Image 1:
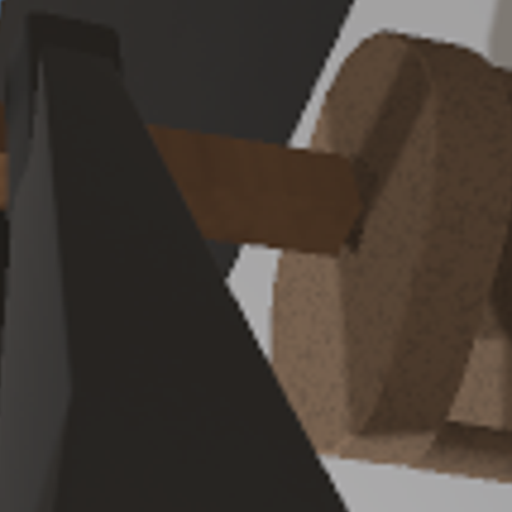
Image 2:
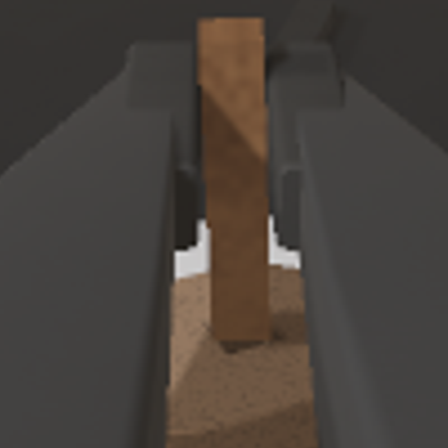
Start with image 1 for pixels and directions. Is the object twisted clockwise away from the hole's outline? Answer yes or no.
Yes
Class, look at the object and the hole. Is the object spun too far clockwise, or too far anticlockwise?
clockwise
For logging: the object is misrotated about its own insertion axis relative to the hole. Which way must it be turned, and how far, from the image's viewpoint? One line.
counterclockwise 25 degrees
